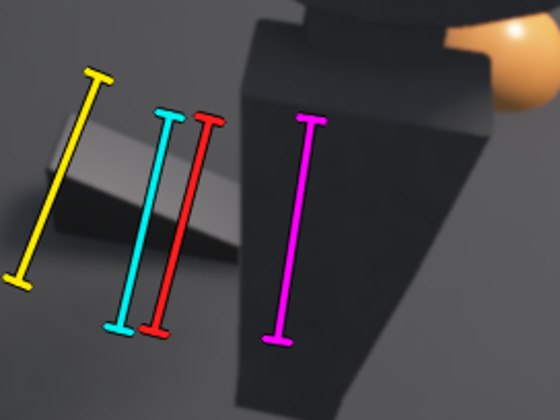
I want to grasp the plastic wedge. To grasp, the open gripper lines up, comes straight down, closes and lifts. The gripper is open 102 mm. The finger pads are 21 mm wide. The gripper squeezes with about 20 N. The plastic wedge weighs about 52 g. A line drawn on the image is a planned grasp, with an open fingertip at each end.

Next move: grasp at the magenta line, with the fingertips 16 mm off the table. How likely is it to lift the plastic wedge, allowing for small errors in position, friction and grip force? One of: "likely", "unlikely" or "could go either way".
unlikely
